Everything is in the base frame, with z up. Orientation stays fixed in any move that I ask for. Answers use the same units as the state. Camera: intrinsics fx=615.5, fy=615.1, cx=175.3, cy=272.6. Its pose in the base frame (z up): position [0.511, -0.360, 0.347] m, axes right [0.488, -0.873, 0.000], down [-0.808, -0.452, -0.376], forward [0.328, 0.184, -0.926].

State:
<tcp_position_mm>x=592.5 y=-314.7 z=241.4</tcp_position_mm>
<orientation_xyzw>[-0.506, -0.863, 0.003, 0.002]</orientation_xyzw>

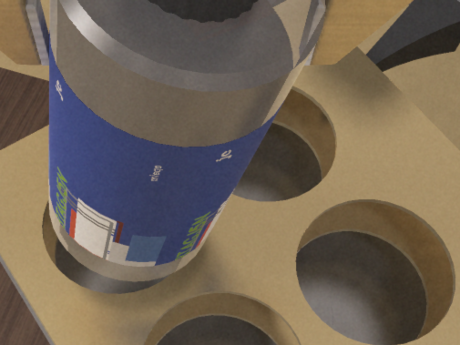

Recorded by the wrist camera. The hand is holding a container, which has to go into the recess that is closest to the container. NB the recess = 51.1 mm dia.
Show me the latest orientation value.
[-0.506, -0.863, 0.003, 0.002]
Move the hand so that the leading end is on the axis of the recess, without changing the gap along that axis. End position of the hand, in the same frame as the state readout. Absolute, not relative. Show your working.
Now at x=592.5 y=-314.7 z=241.4
Move by x=-0.5 y=5.3 z=0.0
x: 592.5 - 0.5 = 592.0
y: -314.7 + 5.3 = -309.4
z: 241.4 + 0.0 = 241.4
Final answer: x=592.0 y=-309.4 z=241.4
